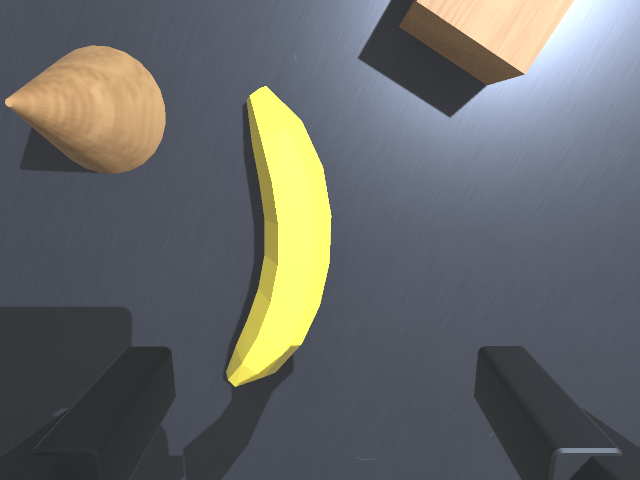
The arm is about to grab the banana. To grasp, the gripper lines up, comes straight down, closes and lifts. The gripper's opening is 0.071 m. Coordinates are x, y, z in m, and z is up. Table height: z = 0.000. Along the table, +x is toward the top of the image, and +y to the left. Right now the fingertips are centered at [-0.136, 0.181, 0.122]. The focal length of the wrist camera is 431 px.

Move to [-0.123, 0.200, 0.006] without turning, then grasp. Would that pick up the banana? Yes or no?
Yes
